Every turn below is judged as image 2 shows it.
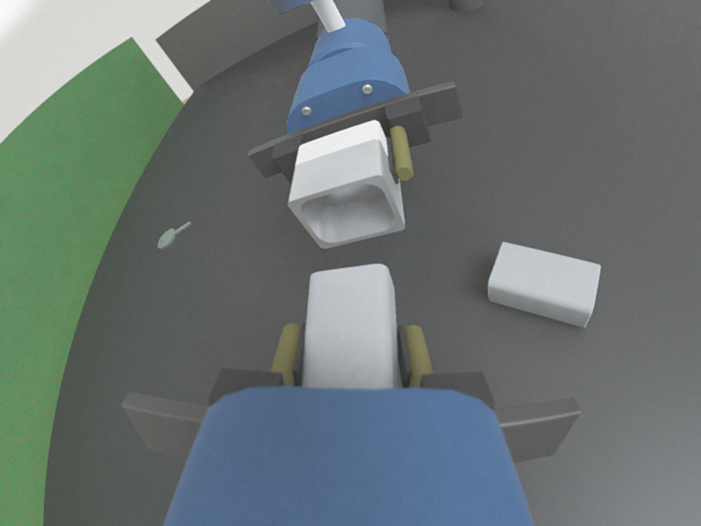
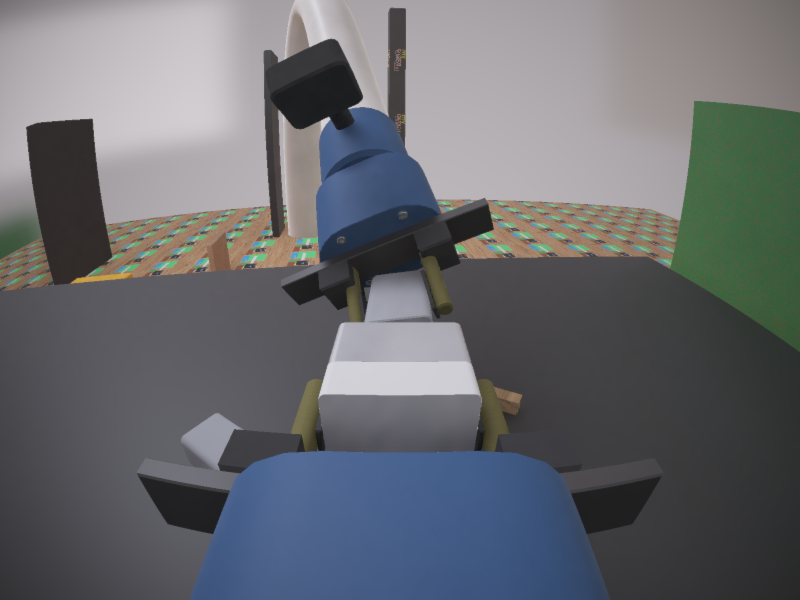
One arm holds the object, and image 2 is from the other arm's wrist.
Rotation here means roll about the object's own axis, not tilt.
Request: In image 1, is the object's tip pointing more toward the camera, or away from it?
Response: away
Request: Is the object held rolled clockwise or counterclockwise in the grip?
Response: clockwise
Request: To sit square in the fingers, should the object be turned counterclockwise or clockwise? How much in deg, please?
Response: counterclockwise, 15 degrees
